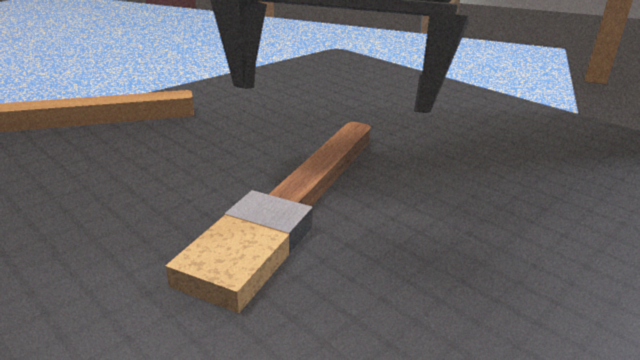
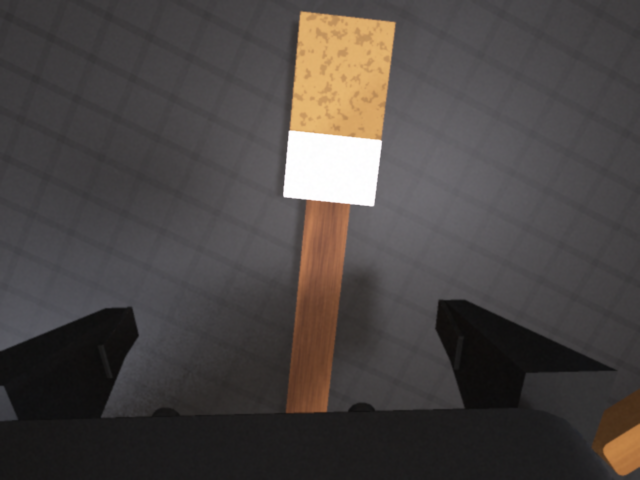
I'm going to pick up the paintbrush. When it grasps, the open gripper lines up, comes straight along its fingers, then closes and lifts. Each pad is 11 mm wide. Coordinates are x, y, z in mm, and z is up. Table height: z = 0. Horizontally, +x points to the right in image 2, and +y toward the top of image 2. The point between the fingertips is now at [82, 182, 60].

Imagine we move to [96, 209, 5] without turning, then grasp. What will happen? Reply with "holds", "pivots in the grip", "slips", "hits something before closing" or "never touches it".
holds

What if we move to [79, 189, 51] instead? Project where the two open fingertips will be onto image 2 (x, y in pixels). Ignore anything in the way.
[135, 290] and [419, 283]

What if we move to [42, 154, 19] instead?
[86, 352] and [309, 347]
